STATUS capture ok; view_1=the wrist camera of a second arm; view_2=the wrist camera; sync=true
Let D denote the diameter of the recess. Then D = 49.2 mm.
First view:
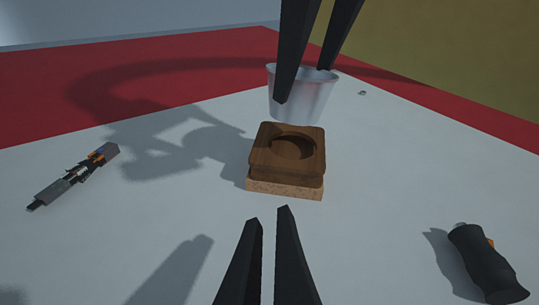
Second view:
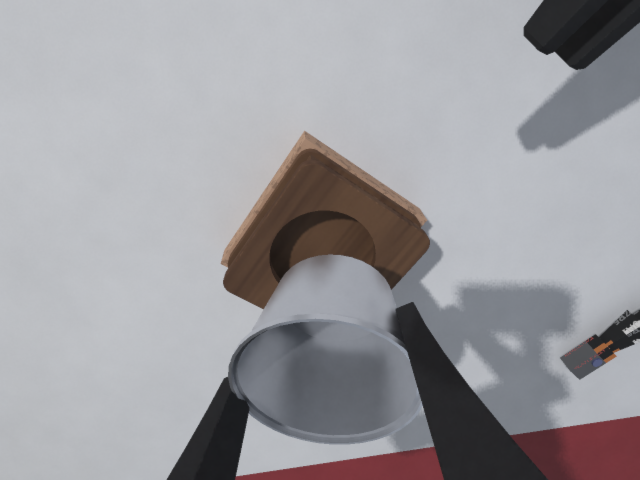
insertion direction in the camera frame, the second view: [-0.06, -0.48, 0.88]
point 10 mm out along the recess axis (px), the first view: [293, 136]
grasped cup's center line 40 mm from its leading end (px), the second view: [325, 388]
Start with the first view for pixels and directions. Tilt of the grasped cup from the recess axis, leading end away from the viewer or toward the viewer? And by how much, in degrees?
toward, 10°
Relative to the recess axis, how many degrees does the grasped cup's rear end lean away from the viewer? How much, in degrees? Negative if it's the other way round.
+10
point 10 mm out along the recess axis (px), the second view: [324, 270]
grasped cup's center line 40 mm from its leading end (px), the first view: [302, 71]
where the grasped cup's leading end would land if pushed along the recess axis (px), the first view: [290, 145]
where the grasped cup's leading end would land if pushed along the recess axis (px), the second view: [328, 258]
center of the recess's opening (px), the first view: [292, 144]
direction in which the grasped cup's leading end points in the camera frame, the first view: [-0.13, 0.87, 0.47]
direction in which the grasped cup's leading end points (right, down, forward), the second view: [0.10, -0.57, 0.82]
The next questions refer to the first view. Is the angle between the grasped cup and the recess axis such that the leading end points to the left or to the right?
left
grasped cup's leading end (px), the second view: [334, 301]
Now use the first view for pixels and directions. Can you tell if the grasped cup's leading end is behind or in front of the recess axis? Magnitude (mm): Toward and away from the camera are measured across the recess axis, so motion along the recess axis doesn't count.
in front, 1.7 mm
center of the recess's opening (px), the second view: [322, 258]
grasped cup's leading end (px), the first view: [293, 116]
